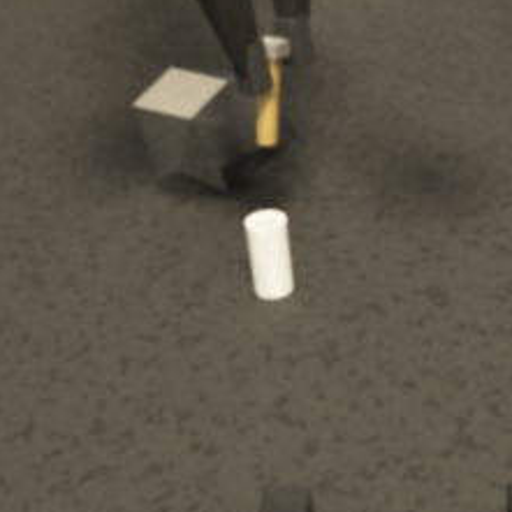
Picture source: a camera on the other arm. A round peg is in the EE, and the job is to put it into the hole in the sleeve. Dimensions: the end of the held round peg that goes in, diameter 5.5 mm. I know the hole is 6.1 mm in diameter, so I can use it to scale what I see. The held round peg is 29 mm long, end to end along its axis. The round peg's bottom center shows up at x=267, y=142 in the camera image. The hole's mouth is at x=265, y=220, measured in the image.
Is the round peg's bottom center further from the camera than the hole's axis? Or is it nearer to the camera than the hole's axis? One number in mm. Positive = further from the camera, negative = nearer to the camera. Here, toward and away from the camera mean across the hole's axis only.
1.7
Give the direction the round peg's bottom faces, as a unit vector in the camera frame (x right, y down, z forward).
[-0.09, 0.88, 0.46]
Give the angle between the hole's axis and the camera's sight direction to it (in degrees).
62°
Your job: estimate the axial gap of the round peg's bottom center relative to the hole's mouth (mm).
23.3 mm
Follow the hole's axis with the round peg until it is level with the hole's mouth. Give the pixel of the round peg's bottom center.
x=275, y=216
